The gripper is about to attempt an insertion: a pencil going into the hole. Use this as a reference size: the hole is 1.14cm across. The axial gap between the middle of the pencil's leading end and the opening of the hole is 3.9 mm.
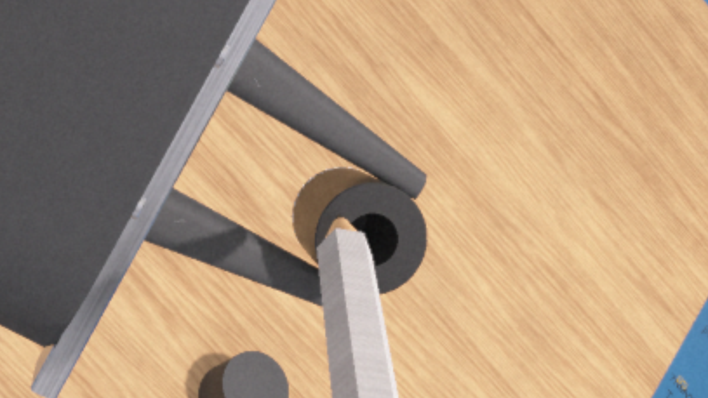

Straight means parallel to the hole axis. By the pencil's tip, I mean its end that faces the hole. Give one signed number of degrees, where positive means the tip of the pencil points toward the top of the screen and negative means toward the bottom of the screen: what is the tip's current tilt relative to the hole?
18
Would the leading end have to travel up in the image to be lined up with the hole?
no
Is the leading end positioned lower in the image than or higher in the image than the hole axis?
higher
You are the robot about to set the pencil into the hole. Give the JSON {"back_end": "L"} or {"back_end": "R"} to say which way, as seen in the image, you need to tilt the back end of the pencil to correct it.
{"back_end": "R"}
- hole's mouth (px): [371, 240]
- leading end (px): [339, 216]
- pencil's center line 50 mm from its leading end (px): [357, 342]
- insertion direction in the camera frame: [-0.10, -0.21, 0.97]
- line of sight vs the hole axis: 13°
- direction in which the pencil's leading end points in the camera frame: [-0.01, -0.50, 0.87]
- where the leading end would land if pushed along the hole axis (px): [336, 214]
